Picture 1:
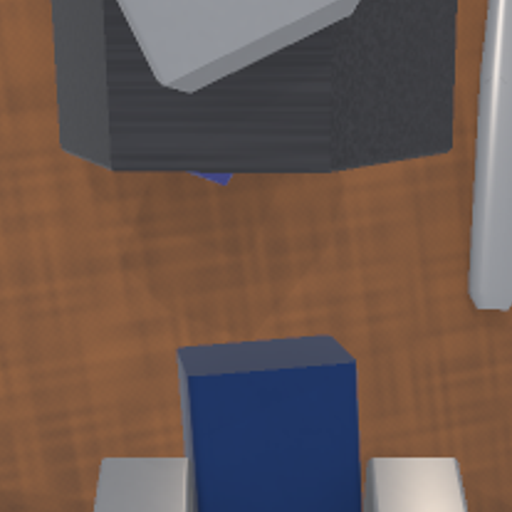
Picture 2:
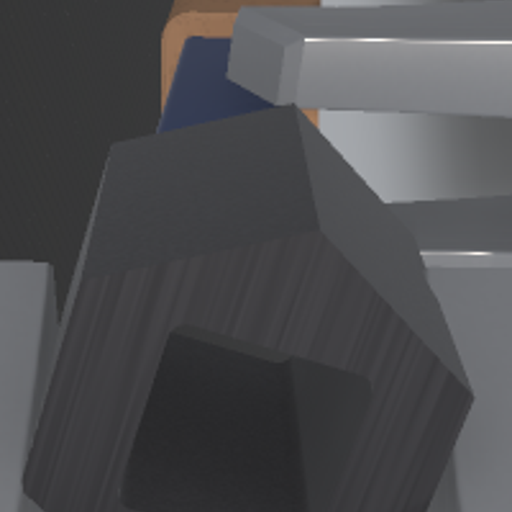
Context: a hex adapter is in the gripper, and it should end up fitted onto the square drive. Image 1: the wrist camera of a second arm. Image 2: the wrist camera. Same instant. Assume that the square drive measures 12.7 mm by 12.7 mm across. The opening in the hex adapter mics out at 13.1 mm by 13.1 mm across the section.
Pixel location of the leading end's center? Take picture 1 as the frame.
(251, 152)
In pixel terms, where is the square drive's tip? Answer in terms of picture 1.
(262, 354)
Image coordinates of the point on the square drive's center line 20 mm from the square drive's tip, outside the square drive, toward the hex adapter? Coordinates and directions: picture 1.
(246, 82)
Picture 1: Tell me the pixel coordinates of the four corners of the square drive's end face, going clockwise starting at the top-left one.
(175, 347), (329, 334), (358, 362), (187, 376)
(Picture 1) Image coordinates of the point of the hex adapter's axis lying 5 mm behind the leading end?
(250, 80)
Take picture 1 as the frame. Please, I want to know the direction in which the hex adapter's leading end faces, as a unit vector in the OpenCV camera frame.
[0.02, 0.93, 0.38]
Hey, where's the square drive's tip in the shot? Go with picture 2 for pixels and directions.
(222, 206)
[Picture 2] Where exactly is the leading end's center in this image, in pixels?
(236, 272)
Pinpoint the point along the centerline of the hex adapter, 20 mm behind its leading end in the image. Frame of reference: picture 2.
(240, 370)
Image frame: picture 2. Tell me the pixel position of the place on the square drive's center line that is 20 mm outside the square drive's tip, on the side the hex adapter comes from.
(209, 293)
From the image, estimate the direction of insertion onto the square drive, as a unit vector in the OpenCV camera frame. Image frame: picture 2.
[0.07, -0.46, 0.89]
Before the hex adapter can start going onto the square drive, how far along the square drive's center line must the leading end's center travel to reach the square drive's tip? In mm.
15.2 mm
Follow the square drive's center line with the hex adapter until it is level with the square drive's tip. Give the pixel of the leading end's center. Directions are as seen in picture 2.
(244, 208)
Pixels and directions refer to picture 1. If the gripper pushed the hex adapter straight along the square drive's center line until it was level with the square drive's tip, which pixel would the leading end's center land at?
(264, 359)
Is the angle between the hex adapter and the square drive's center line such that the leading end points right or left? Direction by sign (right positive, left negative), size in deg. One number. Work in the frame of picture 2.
-3.0
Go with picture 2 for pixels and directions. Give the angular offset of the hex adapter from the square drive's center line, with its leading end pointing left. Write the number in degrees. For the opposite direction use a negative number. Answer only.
3.0
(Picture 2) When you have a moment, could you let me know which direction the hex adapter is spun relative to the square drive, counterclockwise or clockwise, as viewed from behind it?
Clockwise
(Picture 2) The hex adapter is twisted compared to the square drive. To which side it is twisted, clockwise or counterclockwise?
Clockwise
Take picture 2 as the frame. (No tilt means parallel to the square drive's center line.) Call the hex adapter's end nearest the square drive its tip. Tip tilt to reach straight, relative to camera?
2.7° toward the camera.
